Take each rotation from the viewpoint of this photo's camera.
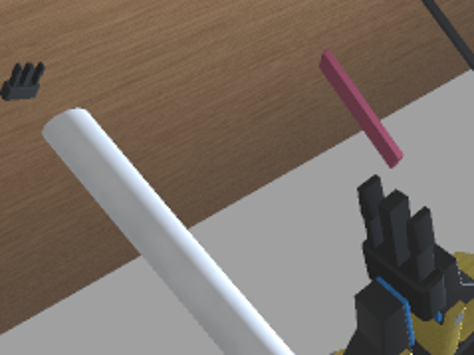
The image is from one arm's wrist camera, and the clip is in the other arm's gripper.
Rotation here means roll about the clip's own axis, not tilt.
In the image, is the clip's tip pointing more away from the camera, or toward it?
toward
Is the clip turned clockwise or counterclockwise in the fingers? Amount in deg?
counterclockwise, 3°
